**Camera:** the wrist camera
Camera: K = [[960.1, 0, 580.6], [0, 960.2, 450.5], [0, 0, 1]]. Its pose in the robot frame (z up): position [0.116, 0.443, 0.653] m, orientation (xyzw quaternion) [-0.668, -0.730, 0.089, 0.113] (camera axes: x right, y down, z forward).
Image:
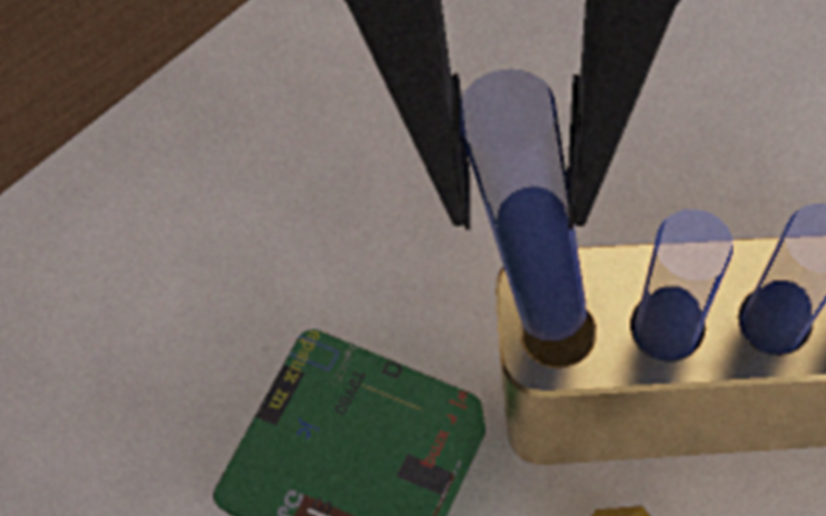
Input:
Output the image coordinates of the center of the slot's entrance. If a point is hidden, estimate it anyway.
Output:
x=558, y=332
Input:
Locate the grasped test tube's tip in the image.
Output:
x=553, y=310
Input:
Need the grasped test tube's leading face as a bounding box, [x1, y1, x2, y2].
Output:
[522, 282, 583, 339]
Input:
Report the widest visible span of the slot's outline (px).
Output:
72 px
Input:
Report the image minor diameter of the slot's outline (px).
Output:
66 px
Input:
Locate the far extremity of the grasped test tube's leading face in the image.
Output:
x=554, y=282
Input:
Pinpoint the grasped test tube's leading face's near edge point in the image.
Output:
x=551, y=339
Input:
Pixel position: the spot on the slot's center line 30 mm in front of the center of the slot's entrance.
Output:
x=561, y=276
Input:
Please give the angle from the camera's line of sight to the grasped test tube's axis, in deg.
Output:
26 degrees
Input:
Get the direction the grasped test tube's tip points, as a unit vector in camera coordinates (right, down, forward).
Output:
[0.07, 0.29, 0.95]
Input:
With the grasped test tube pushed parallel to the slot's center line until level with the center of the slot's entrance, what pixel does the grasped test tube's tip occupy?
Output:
x=552, y=325
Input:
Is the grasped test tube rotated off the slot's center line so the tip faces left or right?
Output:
right
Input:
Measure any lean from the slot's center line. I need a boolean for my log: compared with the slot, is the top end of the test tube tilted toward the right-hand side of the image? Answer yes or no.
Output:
no
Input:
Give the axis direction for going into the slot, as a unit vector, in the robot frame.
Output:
[0.00, 0.00, -1.00]
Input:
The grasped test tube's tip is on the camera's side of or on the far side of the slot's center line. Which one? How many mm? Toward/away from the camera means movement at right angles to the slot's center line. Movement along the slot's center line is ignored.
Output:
far side, 1.6 mm
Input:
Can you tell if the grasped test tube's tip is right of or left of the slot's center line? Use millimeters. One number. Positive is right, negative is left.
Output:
-1.5
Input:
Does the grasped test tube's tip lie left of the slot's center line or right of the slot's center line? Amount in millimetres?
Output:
left, 1.5 mm
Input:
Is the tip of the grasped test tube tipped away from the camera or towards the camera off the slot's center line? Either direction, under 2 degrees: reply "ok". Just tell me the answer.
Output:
ok
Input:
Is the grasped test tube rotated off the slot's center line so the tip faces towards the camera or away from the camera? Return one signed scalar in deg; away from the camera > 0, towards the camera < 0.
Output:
0
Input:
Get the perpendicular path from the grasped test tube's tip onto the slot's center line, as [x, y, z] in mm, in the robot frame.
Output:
[1.5, 1.6, 0.0]
